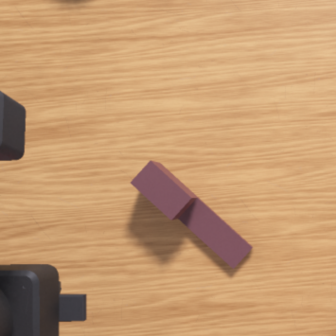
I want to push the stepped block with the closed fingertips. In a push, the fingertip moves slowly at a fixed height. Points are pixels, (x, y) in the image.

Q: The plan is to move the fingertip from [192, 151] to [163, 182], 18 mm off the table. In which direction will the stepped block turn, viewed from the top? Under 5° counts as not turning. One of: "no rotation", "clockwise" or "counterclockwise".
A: counterclockwise
